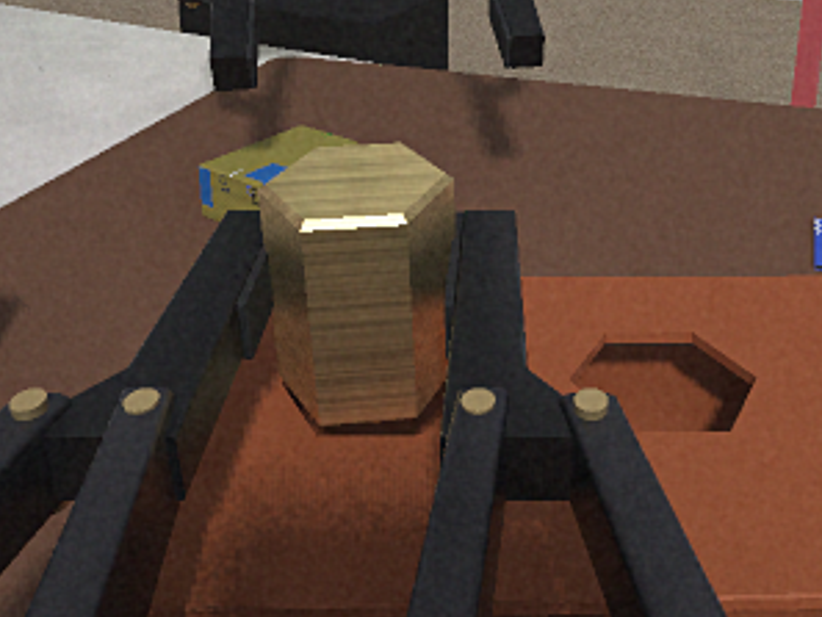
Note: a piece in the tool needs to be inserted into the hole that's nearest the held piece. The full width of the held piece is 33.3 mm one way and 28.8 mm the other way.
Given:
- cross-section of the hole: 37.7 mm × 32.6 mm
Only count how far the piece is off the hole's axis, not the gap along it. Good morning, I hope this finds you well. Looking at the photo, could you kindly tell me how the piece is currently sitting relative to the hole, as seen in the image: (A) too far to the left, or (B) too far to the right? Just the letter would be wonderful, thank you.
A

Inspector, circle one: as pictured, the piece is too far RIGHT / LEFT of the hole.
Left

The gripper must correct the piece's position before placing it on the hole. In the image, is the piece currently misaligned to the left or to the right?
To the left

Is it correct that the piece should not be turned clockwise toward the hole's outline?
No

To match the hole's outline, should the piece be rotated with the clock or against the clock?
with

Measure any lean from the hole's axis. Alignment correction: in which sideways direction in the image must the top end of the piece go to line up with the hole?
Right

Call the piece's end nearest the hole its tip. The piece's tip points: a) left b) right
b

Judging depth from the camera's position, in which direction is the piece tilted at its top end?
Toward the camera's position

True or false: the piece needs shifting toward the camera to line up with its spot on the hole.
False

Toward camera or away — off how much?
6.6 mm toward the camera.
